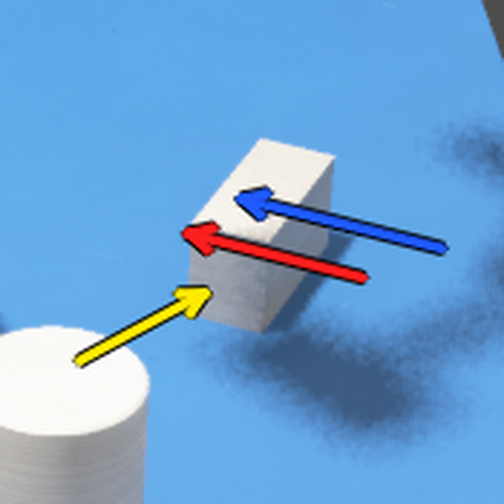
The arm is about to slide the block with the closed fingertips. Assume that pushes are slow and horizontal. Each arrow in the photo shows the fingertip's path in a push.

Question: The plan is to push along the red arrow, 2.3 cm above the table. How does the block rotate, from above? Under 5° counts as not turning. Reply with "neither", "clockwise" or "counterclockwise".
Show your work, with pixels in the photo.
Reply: The push goes from (363, 277) to (188, 233).
In the photo, it goes mostly left.
The center of mass is at (261, 234). Projected to the push's height, it's at (262, 215).
The push's line passes below the center of mass.
Pushing left, below the center of mass, turns it clockwise.
Answer: clockwise
